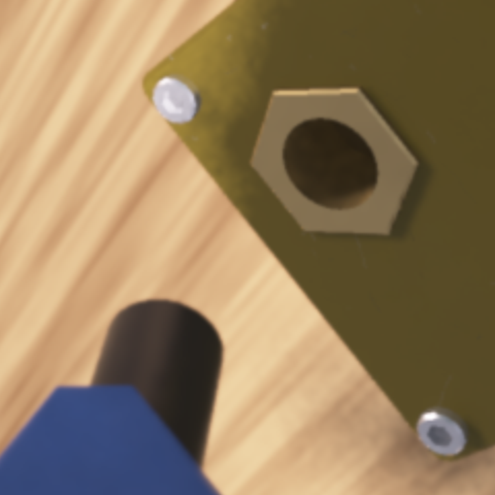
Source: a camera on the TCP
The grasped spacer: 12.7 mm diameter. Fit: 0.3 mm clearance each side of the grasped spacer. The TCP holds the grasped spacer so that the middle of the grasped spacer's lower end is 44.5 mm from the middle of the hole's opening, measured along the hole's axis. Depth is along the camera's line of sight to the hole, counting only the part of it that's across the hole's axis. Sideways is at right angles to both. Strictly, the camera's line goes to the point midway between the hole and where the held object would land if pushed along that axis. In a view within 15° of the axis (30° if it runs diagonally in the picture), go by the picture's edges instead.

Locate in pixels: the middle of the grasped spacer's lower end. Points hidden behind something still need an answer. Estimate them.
[164, 348]
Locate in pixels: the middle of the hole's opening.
[329, 164]
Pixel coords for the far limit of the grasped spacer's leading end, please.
[134, 385]
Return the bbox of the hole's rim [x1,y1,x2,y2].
[282, 118, 378, 209]
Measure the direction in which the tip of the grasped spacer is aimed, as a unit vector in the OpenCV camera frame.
[0.20, -0.47, 0.86]
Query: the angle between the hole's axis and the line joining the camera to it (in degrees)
36
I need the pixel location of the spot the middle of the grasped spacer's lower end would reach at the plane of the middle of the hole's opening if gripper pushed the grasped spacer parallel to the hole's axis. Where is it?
[331, 165]
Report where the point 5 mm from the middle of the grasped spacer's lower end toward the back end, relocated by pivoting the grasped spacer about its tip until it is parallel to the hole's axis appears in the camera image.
[140, 374]
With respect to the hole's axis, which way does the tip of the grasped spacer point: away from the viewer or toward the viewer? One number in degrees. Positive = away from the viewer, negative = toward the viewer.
11
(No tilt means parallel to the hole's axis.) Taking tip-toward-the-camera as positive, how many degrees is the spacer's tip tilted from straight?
-11 degrees
